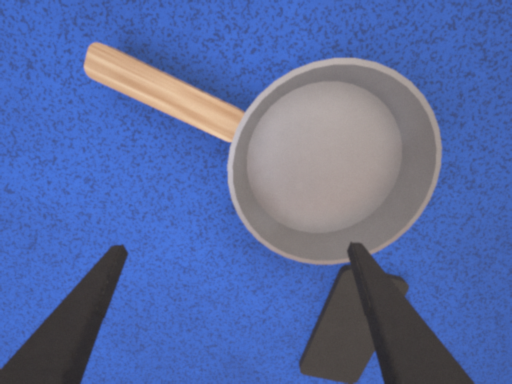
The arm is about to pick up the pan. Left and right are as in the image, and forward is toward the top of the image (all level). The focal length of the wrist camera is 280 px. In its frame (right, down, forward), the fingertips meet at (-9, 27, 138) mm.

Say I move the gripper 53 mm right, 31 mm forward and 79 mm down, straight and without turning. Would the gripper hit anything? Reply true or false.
true

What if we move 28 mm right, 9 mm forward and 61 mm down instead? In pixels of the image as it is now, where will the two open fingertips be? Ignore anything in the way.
(204, 190) and (363, 188)

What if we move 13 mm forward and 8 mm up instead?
(113, 233) and (357, 230)

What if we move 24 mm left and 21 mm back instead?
(86, 283) and (298, 281)

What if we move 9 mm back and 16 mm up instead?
(114, 285) and (356, 282)
